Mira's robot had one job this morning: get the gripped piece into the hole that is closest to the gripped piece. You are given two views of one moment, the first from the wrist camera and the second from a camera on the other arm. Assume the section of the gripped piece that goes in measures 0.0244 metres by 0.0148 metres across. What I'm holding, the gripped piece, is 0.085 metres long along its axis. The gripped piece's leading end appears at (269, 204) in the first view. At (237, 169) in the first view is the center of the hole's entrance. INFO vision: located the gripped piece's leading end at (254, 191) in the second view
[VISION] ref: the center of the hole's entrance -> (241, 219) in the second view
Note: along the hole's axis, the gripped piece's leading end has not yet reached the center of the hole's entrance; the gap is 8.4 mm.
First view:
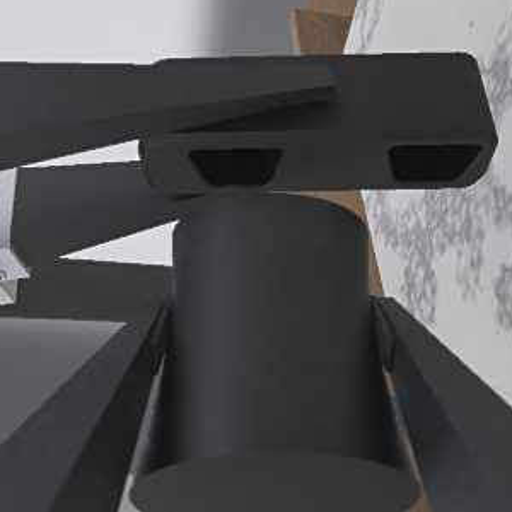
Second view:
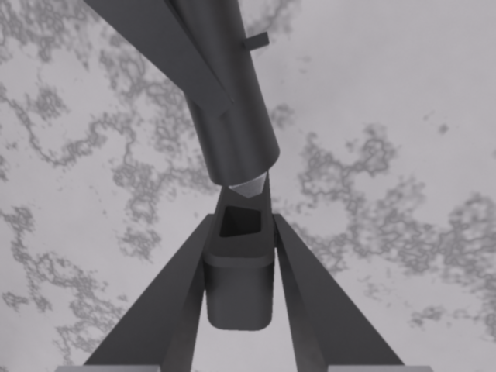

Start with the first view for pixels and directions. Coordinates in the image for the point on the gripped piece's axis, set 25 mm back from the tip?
(270, 265)

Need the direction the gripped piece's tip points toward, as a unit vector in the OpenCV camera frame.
[-0.01, -0.66, 0.75]

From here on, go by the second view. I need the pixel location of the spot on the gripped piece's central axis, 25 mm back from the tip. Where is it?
(236, 134)

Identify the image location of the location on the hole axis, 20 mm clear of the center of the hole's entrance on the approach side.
(241, 173)

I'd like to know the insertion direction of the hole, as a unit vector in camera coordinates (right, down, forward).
[0.01, 0.91, 0.42]

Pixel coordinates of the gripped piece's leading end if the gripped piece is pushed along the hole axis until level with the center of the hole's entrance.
(254, 209)

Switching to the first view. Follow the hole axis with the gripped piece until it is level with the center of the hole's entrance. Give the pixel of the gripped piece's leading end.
(268, 180)

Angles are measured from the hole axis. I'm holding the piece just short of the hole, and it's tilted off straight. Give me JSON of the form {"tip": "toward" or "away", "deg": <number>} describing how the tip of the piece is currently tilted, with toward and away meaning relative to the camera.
{"tip": "away", "deg": 16}

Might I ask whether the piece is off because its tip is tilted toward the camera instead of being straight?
No

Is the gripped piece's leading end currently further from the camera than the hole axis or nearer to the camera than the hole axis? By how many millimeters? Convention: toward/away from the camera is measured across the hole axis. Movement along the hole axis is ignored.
5 mm further

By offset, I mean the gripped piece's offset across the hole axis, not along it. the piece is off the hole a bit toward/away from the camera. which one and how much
away, 5 mm

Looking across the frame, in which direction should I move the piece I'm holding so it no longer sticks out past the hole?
To the left.

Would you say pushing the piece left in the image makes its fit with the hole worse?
No

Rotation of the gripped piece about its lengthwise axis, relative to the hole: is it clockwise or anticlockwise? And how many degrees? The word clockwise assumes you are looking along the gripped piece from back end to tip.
0°

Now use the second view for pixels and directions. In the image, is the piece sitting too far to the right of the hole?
Yes
